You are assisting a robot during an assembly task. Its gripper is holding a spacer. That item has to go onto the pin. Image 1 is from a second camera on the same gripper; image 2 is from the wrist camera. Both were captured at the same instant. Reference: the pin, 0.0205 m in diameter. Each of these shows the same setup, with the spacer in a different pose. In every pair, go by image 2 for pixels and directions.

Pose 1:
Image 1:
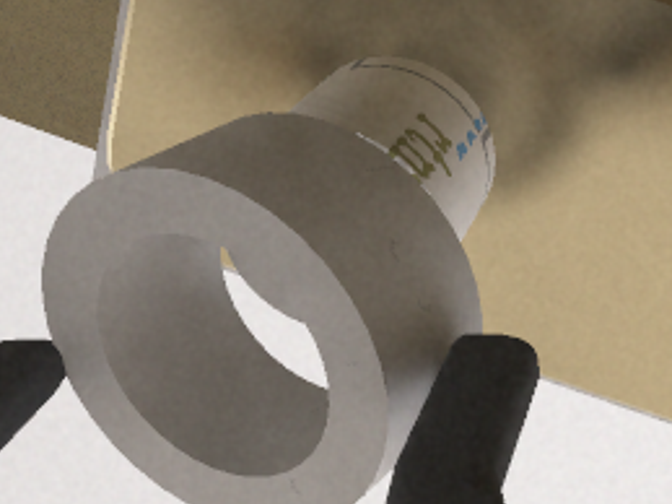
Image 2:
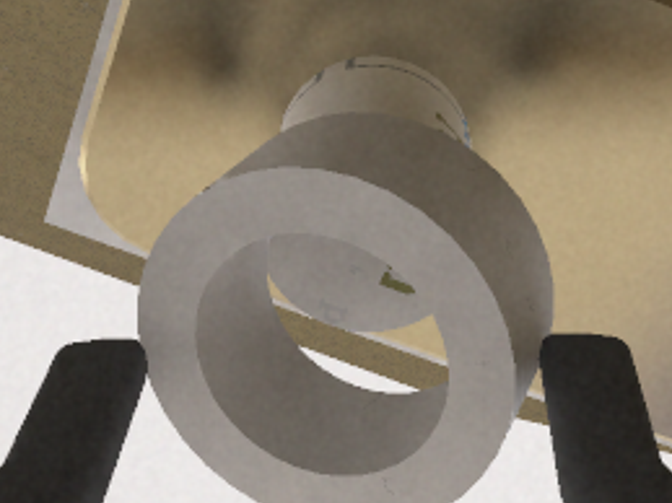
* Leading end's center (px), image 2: (378, 286)

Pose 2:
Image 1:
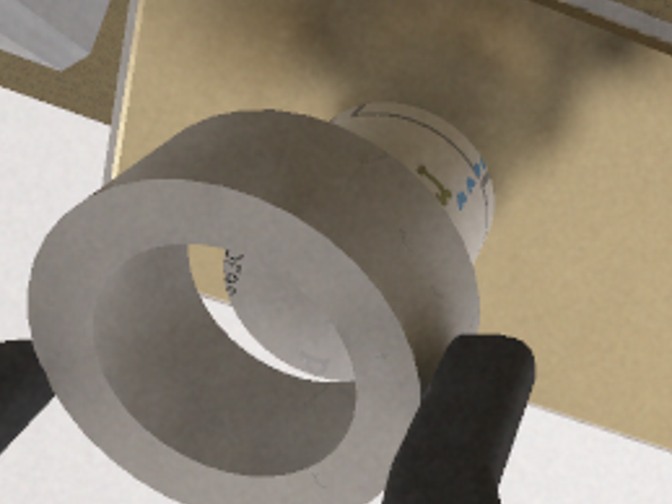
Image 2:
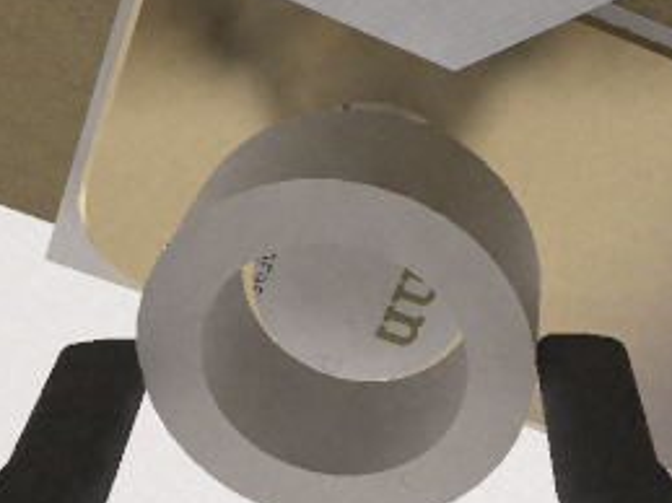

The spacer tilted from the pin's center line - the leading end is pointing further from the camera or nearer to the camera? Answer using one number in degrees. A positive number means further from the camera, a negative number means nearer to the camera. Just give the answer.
-1.4
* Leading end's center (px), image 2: (360, 279)
